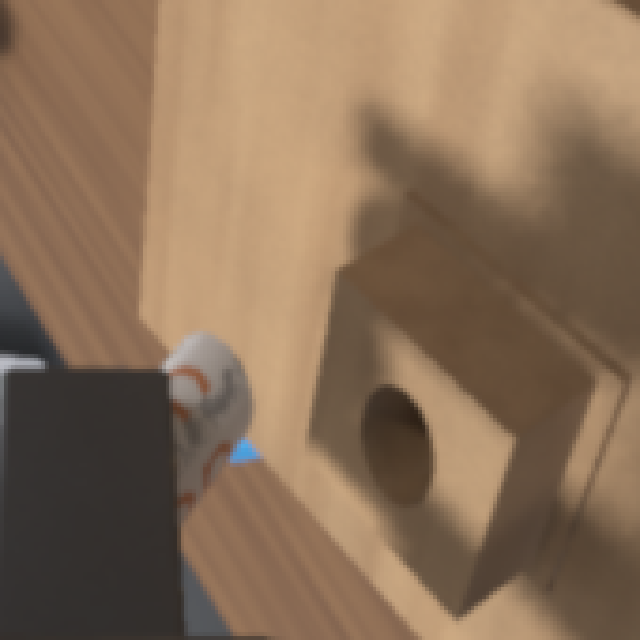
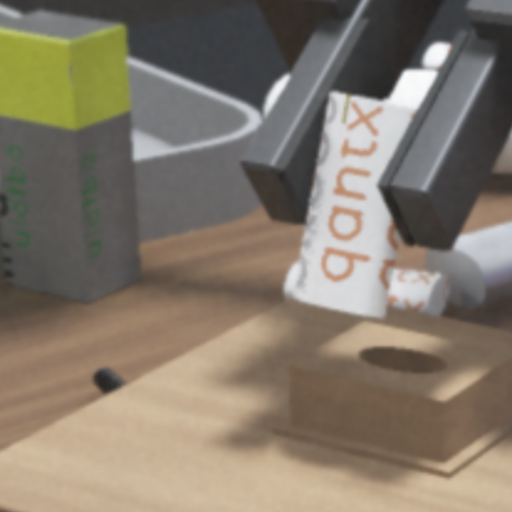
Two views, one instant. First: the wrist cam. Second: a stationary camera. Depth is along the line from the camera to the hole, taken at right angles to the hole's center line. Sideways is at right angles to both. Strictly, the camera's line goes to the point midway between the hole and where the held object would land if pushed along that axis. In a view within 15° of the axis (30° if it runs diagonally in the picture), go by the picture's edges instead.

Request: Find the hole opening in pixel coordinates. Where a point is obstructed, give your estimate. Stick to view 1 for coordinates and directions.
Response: (396, 447)
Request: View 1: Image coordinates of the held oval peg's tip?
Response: (213, 390)
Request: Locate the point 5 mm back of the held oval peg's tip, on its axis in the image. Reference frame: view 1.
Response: (182, 431)
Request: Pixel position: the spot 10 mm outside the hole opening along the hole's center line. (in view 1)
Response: (309, 505)
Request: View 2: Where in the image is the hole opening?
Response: (402, 359)
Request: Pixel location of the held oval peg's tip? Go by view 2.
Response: (338, 307)
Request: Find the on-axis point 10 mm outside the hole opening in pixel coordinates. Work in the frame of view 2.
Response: (401, 294)
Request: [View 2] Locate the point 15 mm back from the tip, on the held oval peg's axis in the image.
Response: (358, 200)
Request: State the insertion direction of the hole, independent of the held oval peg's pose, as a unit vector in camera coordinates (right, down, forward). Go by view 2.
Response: [-0.02, 0.91, 0.41]
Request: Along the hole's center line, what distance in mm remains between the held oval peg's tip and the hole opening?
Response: 11.2 mm
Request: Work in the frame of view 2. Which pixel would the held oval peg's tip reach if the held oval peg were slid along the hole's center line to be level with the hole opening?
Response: (340, 381)
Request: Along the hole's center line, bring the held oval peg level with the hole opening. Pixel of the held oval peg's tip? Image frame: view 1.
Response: (311, 332)
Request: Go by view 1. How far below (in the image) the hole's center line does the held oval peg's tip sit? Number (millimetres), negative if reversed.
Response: -11.7
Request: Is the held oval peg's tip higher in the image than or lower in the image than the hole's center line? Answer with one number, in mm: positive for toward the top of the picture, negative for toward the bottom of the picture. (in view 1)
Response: 11.7
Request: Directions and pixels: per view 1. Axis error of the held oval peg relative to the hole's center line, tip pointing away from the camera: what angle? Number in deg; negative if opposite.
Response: 8
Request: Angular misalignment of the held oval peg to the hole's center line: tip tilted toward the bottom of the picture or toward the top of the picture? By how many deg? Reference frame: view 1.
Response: 19° up
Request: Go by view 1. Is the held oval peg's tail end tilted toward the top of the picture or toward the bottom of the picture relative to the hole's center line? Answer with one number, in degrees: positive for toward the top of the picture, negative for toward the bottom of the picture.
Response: -19
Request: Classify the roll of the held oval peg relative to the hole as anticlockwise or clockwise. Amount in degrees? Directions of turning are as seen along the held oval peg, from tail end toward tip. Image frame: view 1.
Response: 2° anticlockwise
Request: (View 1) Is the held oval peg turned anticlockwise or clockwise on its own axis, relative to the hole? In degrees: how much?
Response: 2° anticlockwise
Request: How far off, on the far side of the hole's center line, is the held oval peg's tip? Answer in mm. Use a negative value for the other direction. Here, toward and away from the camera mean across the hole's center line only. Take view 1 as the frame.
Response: 2.2
